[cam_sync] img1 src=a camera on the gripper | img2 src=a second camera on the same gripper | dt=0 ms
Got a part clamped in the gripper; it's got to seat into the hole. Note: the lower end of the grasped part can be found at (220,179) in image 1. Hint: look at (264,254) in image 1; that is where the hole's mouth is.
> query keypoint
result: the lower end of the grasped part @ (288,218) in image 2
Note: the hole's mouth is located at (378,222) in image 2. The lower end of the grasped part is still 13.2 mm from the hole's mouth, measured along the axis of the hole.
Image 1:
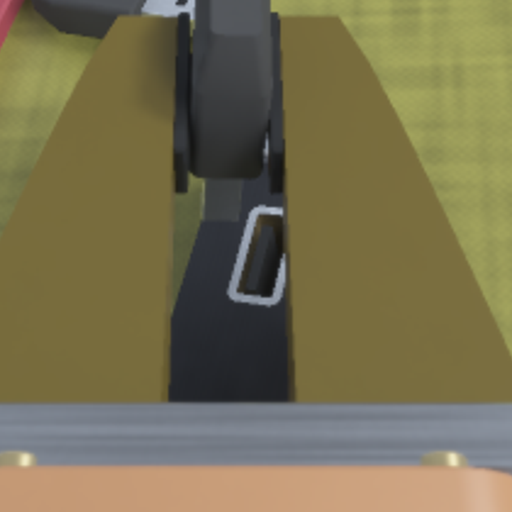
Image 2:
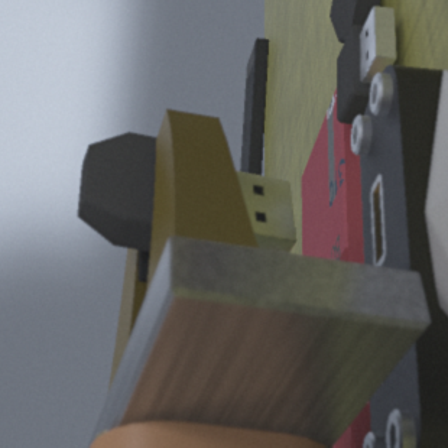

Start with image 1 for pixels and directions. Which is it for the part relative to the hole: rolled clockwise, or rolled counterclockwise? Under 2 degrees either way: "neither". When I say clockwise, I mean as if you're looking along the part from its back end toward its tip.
counterclockwise

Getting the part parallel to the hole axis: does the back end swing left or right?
left

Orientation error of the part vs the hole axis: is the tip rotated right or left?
left

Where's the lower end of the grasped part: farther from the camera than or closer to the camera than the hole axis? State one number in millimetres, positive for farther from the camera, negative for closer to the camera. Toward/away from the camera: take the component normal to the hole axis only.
+2.7

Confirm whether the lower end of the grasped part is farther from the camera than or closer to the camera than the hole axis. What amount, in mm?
farther, 2.7 mm

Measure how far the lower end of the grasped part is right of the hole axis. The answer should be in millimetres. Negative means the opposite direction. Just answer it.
-3.2

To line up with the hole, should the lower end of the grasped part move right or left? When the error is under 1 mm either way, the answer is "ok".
right

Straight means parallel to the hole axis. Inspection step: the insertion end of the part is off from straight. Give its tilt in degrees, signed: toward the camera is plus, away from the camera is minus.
-6°

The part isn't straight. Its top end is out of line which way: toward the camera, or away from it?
toward
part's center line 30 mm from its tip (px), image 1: (234,16)
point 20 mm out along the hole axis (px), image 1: (241,154)
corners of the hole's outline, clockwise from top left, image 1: (258,212), (292,216), (272,298), (235,293)
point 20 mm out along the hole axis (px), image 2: (248,209)
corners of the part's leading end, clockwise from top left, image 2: (290,180), (297,241), (286,258), (280,197)
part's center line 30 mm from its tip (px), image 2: (104,183)
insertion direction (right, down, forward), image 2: [1.00, 0.10, 0.01]
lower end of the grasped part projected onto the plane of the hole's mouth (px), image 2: (371,226)
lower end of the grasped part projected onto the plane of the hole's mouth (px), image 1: (236,243)
